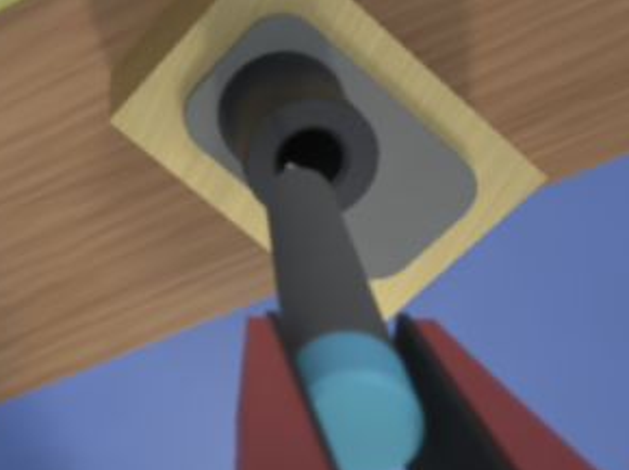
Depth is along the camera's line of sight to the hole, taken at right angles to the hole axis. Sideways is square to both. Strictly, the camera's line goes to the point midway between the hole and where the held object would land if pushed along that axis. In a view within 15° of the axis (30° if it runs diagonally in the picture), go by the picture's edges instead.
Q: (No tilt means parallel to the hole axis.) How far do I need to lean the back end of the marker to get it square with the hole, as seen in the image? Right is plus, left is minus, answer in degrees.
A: 3.4°
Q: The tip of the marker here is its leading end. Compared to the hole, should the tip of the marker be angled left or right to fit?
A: Left.
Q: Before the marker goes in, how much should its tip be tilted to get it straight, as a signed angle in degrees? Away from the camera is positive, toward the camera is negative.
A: -8.6°
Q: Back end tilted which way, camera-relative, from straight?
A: Toward the camera.
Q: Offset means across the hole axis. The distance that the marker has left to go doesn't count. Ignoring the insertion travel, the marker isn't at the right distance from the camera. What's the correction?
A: Move it farther from the camera.
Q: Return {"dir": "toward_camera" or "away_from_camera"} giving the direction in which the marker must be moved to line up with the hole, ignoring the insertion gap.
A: {"dir": "away_from_camera"}
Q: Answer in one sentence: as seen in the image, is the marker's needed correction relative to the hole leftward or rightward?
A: Its needed correction is rightward.
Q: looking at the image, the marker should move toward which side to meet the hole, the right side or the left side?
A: the right side
